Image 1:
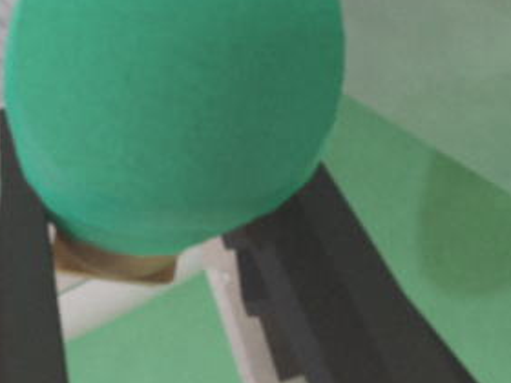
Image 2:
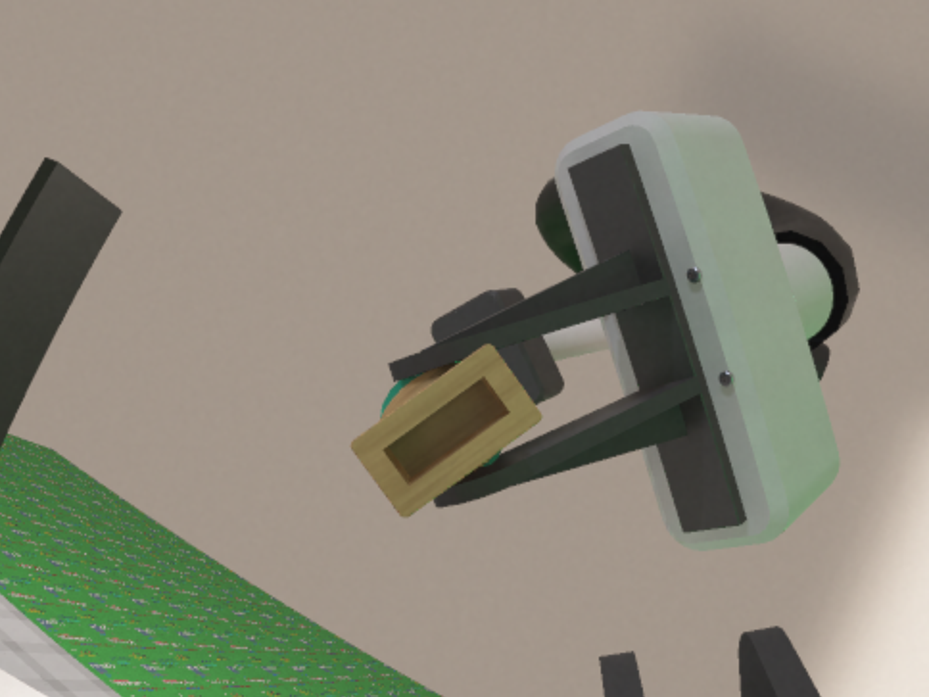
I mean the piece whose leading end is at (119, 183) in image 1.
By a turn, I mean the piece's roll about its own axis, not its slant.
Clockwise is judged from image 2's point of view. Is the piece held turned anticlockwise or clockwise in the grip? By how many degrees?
Anticlockwise, 18°
